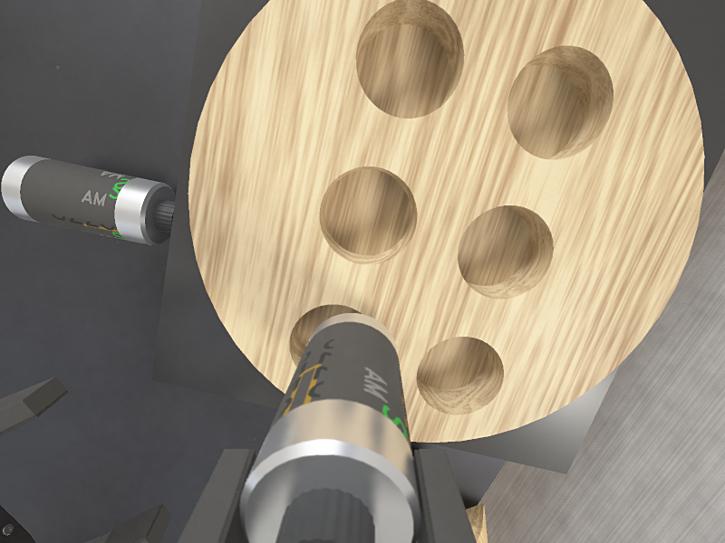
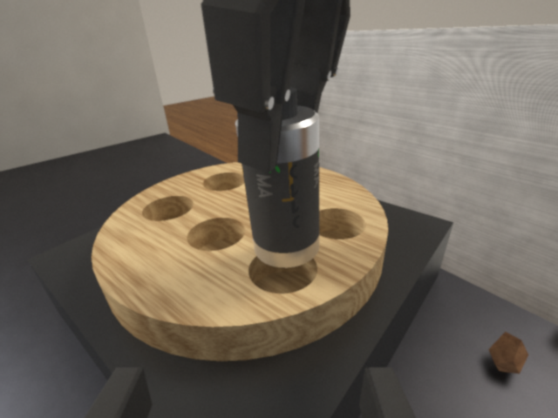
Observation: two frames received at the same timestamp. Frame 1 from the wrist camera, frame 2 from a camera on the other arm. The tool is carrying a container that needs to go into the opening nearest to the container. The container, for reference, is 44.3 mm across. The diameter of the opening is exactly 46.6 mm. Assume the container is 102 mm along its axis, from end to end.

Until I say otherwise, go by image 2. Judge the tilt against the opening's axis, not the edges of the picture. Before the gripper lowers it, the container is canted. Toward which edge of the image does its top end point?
Left
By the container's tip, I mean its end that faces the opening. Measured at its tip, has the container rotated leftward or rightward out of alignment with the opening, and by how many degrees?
Rightward, 2°
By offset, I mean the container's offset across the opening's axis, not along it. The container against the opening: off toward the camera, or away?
away
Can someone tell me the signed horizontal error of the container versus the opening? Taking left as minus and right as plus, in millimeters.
+3.5 mm
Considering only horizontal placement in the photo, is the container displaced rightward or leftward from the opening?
It's displaced rightward.
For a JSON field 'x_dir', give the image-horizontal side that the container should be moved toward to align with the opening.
left
